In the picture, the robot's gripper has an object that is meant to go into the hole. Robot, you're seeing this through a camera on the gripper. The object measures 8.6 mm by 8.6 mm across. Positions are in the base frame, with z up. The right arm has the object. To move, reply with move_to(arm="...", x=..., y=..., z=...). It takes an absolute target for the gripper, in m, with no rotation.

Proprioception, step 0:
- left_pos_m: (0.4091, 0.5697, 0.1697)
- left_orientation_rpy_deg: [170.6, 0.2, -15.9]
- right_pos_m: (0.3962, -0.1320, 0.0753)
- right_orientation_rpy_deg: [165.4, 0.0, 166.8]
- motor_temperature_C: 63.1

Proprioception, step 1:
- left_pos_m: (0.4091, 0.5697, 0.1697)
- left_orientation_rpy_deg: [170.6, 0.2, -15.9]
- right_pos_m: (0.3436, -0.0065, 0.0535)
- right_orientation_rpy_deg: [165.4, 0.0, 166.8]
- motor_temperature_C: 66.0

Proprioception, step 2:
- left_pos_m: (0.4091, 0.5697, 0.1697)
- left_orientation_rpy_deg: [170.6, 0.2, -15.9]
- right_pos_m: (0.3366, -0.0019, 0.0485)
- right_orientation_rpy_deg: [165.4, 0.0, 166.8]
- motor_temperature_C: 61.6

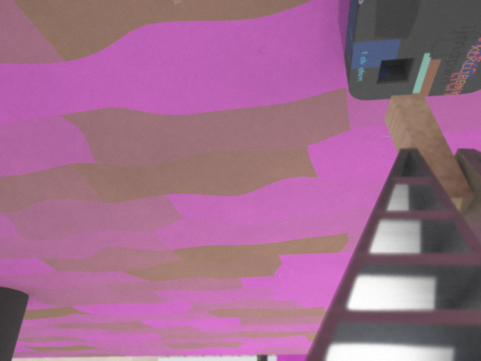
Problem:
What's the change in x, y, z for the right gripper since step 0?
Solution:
(-0.0596, 0.1301, -0.0268)
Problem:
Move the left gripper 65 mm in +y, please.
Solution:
move_to(arm="left", x=0.4091, y=0.6347, z=0.1697)
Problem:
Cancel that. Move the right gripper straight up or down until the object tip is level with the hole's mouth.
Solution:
move_to(arm="right", x=0.3366, y=-0.0019, z=0.0348)
